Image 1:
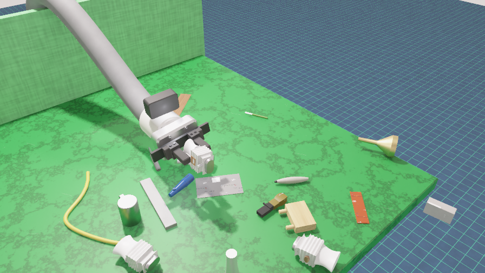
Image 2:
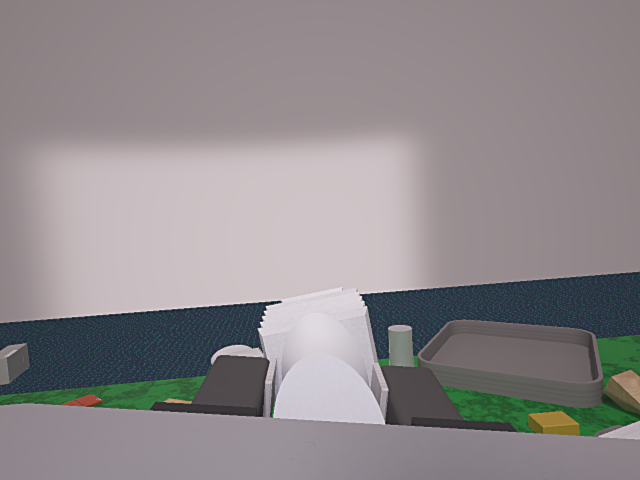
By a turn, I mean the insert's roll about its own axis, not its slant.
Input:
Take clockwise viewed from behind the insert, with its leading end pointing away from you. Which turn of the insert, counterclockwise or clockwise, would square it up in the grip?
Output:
clockwise
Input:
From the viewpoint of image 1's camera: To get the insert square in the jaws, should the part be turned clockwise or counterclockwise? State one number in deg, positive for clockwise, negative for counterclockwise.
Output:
-16
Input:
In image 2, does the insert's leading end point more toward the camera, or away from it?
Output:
away
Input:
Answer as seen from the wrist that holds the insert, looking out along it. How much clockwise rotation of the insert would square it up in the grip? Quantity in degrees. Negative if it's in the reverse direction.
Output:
16
